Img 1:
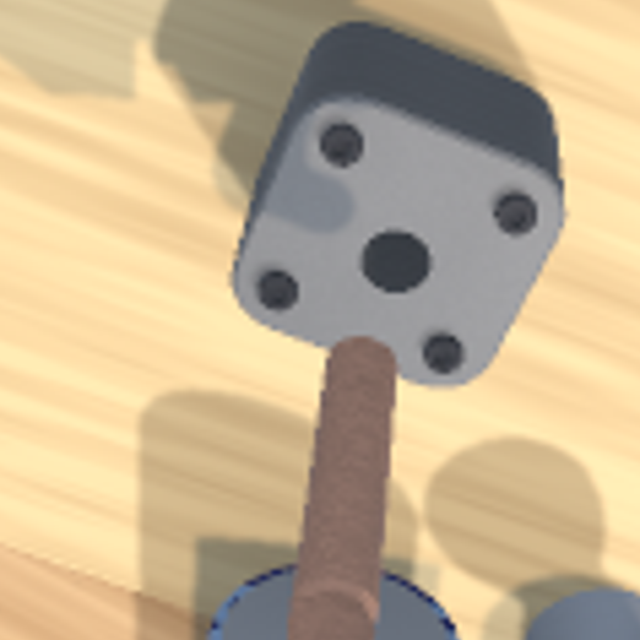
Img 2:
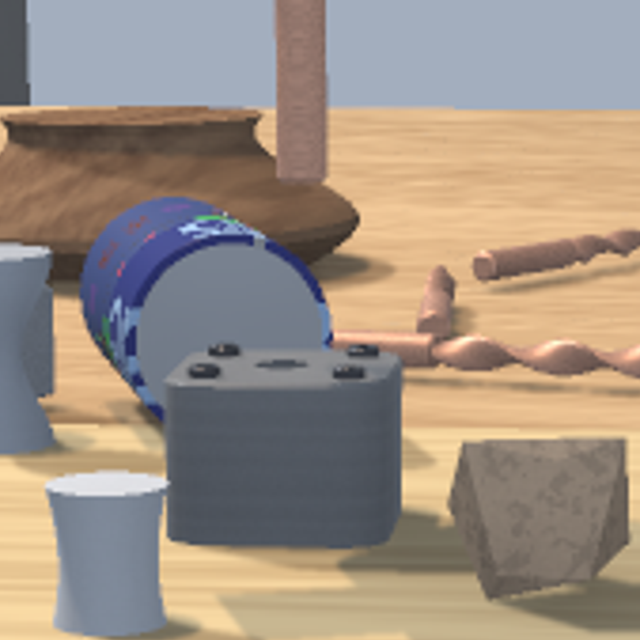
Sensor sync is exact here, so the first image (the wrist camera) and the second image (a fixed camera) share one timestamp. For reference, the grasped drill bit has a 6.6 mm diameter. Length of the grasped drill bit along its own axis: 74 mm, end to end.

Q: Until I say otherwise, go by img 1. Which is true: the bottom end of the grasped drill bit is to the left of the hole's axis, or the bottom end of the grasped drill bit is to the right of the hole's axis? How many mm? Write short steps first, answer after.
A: Leading end at [361, 362], hole at [395, 262]
Gap along the axis ≈ 24.3 mm
Pushed straight in, it lands at [376, 237]
Its miss has a component of 21.8 px to the left
Scale that way ≈ 9.51 px/mm
Offset = 21.8 / 9.51 = 2.3 mm
Answer: left, 2.3 mm
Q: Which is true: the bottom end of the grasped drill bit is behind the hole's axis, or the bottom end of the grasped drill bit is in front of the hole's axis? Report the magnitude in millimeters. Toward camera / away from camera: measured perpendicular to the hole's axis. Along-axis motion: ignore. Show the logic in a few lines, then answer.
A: Img 1: leading end at [361, 362], hole at [395, 262]
Img 2: leading end at [302, 182], hole at [282, 364]
Let g be the gap along the axis, d the offset away from img 1's camera, and s the offset to the right in img 1
s ≈ -2.3 mm
In img 1 it looks 9.4 mm out along the axis: 0.49 g + 0.87 d + 0.01 s = 9.4
In img 2 it looks 23.6 mm out along the axis: 0.99 g + 0.15 d - 0.03 s = 23.6
Solving: g = 24.2 mm, d = -2.8 mm
Answer: in front, 2.8 mm
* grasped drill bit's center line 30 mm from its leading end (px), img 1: [336, 585]
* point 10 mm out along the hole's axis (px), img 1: [391, 310]
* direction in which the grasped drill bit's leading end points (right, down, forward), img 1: [0.12, -0.55, 0.82]
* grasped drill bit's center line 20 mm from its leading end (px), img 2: [300, 23]
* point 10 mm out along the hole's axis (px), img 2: [282, 289]
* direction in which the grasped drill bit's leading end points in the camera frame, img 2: [0.03, 0.95, 0.30]
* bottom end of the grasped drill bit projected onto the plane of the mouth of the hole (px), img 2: [302, 366]
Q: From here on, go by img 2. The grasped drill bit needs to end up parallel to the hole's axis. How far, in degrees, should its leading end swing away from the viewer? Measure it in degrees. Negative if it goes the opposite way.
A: 2
